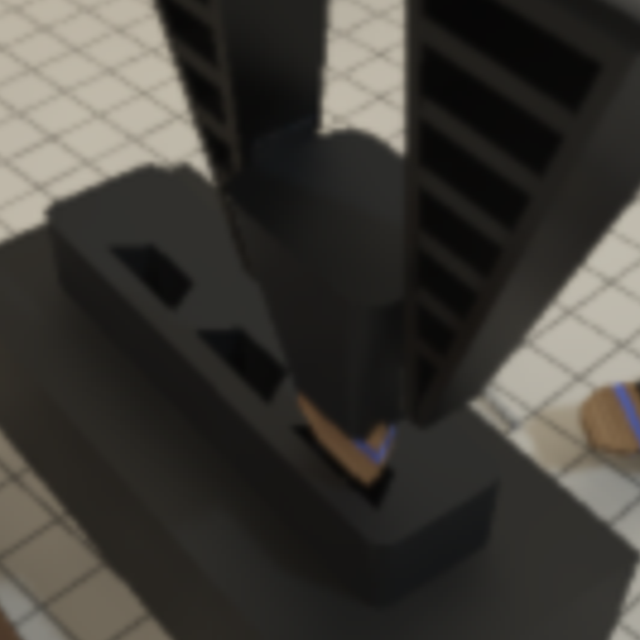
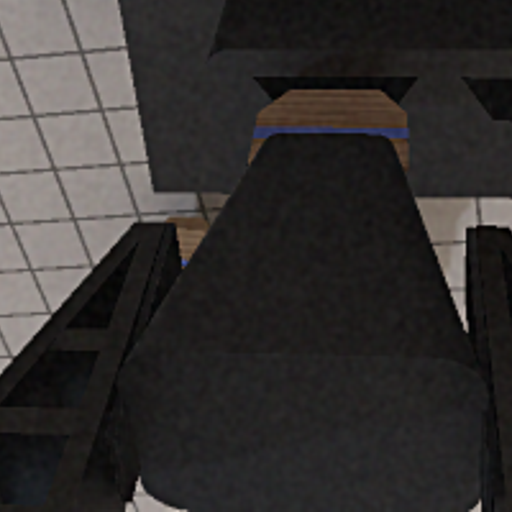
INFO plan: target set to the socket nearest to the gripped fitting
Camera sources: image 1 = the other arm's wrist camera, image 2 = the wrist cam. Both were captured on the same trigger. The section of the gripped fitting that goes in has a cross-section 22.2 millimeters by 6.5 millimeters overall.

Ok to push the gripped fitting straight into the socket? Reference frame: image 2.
Yes. It's lined up and straight, so guide it straight in.
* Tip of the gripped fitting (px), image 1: (350, 456)
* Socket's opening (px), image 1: (350, 457)
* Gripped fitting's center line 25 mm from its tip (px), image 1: (354, 354)
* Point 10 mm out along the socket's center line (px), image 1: (352, 419)
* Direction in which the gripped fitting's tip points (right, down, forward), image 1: [0.00, 0.59, 0.80]
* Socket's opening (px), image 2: (336, 98)
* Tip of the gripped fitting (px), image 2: (335, 100)
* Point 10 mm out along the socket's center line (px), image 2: (332, 143)
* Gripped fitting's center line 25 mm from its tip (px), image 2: (324, 225)
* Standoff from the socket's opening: 0.3 mm
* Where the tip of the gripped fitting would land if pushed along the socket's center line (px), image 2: (336, 98)
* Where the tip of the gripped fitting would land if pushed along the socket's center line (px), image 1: (350, 457)
